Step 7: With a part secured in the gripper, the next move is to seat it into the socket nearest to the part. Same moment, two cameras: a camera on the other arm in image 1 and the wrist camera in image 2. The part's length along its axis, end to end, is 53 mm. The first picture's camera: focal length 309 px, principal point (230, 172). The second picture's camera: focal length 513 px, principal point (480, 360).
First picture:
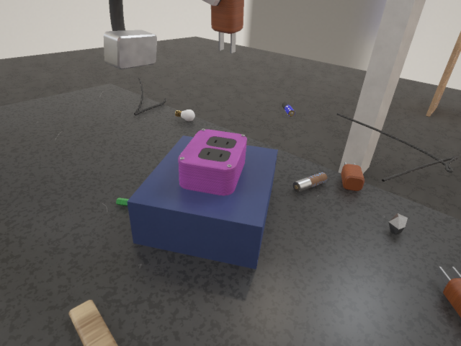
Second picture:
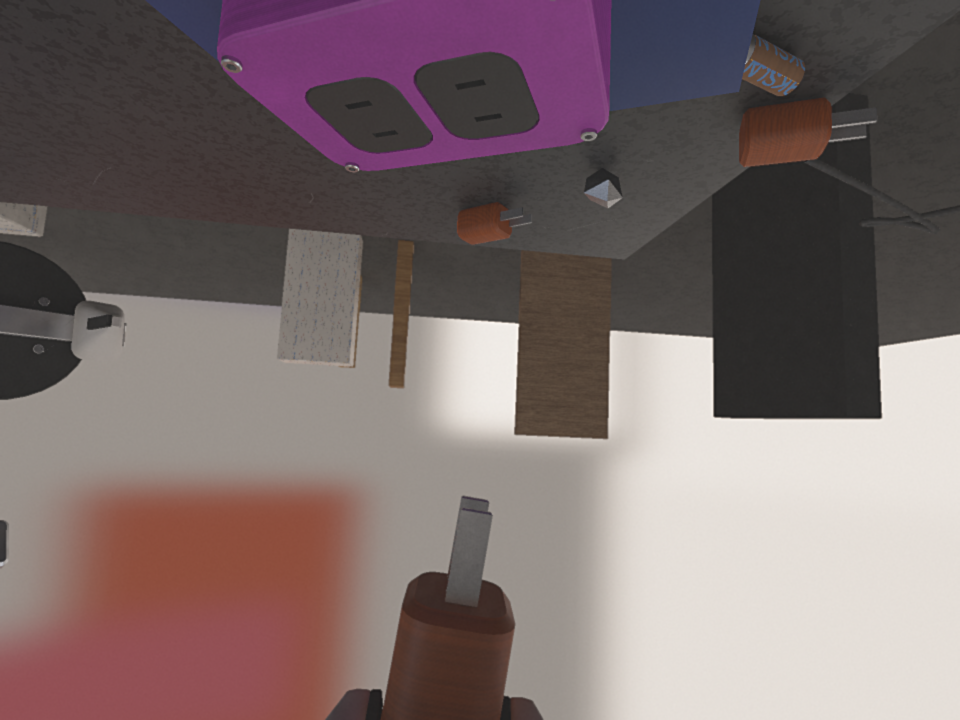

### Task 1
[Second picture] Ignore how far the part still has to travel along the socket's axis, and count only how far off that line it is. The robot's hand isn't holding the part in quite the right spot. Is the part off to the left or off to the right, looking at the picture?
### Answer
It's off to the right.
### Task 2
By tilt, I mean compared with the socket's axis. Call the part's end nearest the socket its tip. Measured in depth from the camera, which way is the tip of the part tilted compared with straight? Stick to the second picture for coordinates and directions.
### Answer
Toward the camera
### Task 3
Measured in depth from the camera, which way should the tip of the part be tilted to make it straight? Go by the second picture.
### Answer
Away from the camera
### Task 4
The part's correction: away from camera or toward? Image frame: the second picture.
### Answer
Away from the camera.
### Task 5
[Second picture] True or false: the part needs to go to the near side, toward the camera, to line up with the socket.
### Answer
False
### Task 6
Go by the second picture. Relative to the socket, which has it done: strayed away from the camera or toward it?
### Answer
toward
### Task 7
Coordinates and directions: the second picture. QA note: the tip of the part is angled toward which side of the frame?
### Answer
Right
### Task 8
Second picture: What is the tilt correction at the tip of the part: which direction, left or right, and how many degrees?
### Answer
Left, 7.3°
